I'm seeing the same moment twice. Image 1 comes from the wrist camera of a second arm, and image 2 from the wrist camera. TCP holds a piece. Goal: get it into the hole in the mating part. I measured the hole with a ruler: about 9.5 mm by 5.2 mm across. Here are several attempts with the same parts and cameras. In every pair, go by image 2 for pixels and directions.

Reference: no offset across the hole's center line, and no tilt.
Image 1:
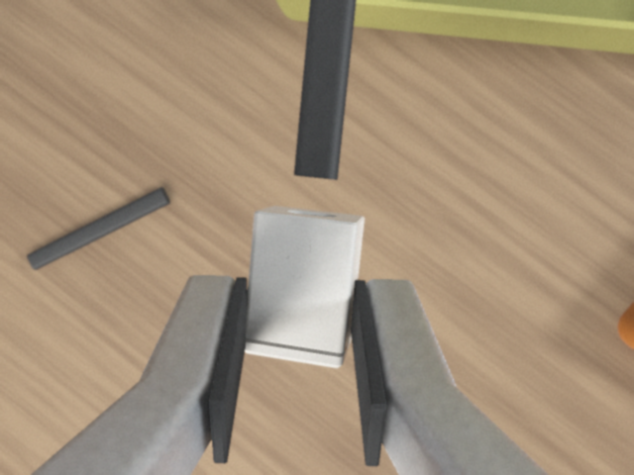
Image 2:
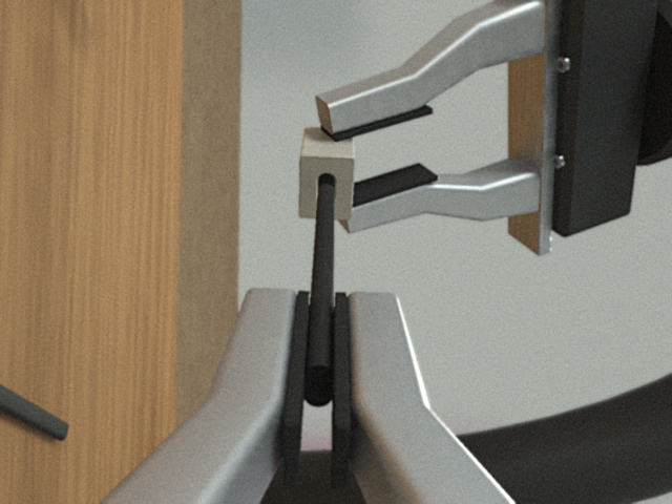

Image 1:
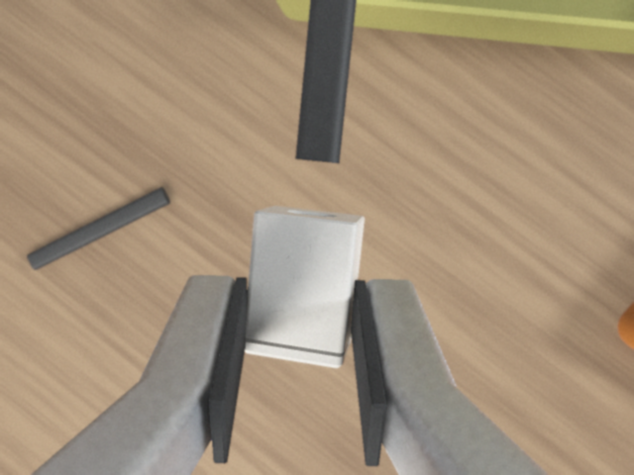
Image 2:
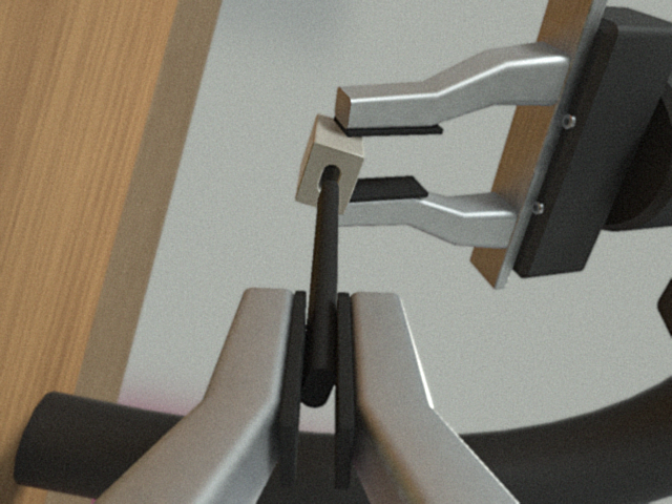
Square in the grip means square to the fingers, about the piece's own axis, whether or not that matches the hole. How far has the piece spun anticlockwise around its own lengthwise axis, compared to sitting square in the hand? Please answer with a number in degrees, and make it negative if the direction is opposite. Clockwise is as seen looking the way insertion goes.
-16
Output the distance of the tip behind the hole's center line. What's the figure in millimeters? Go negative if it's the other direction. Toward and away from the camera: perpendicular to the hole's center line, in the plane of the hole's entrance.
0.0
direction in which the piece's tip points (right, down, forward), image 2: [0.02, -0.48, 0.88]

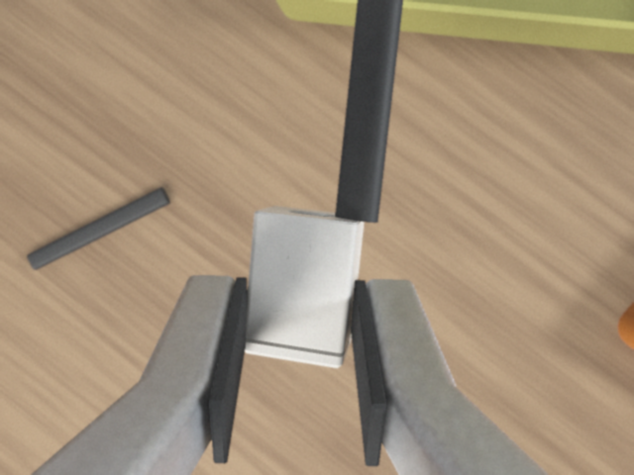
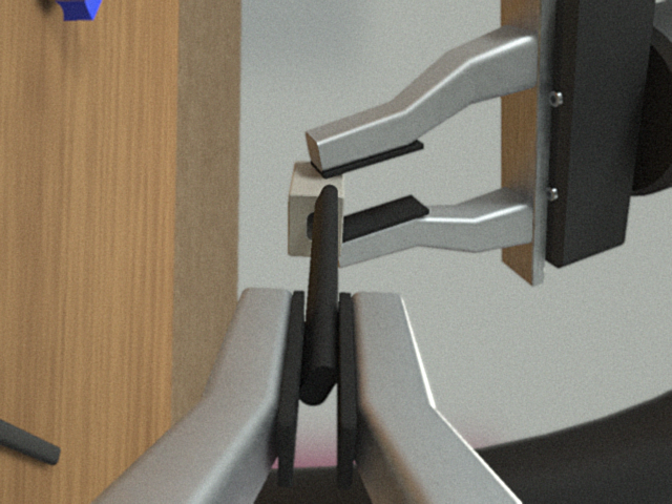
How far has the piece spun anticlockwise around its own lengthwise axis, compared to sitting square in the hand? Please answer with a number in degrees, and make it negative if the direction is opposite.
-24
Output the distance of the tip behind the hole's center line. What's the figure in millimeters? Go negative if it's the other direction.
-9.4
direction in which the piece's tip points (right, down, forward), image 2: [0.02, -0.46, 0.89]

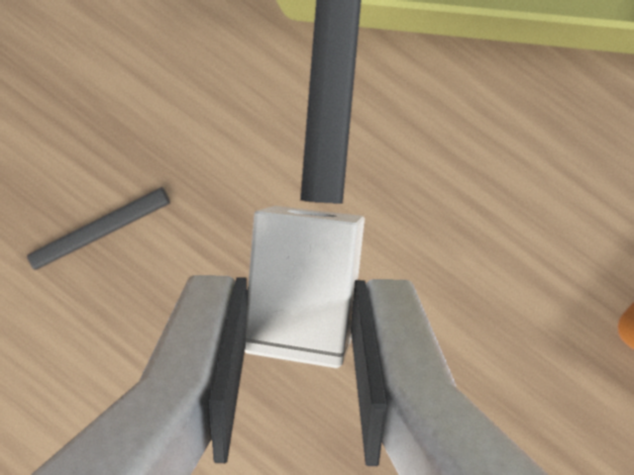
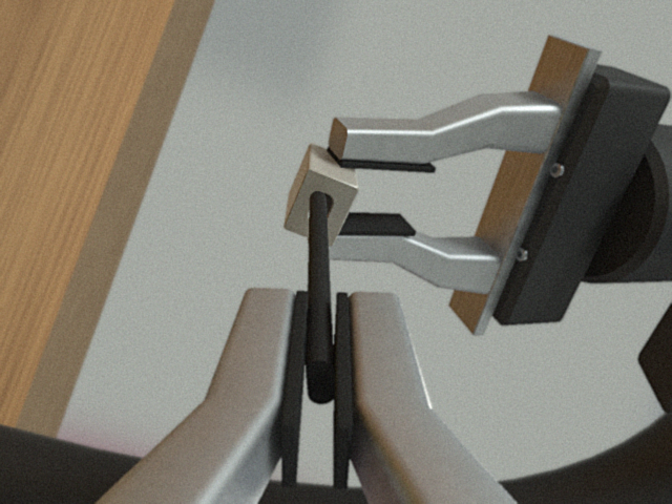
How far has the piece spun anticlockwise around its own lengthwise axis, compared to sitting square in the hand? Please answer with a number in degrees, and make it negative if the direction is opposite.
6
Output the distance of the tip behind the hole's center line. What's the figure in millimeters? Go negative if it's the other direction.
-1.9
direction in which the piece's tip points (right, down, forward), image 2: [-0.02, -0.43, 0.90]

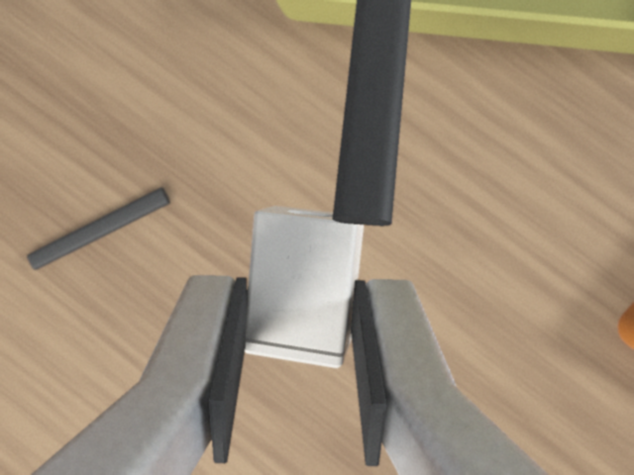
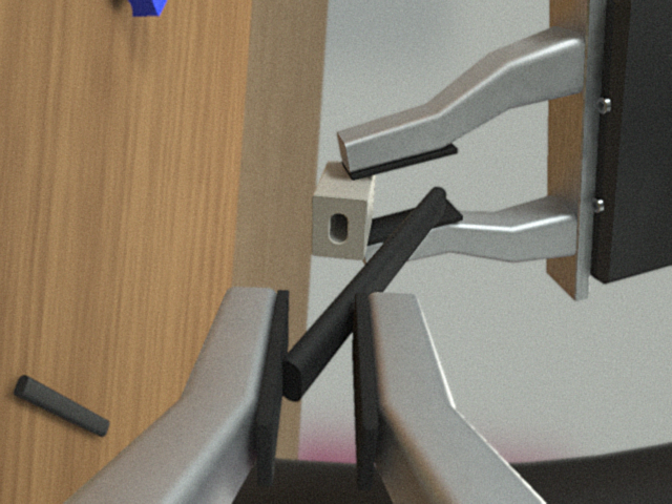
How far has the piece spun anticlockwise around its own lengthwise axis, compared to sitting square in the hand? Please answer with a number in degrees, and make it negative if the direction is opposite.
1
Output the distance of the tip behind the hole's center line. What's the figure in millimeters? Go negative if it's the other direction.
-14.1
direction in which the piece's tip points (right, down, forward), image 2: [0.47, -0.44, 0.76]
